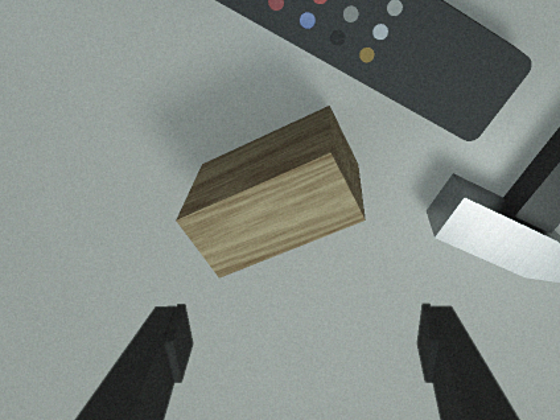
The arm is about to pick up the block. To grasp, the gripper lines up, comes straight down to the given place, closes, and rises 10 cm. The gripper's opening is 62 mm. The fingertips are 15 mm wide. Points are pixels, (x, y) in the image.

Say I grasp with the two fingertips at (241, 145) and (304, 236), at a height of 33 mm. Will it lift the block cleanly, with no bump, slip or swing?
Yes
